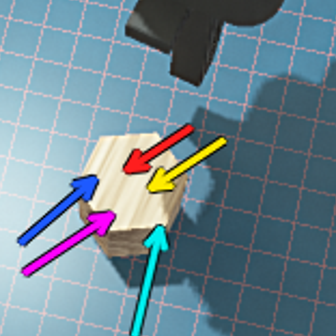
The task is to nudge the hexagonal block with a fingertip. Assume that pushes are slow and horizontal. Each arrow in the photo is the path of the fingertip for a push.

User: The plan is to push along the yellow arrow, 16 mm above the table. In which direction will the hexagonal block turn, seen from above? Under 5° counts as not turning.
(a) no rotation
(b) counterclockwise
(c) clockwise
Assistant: a
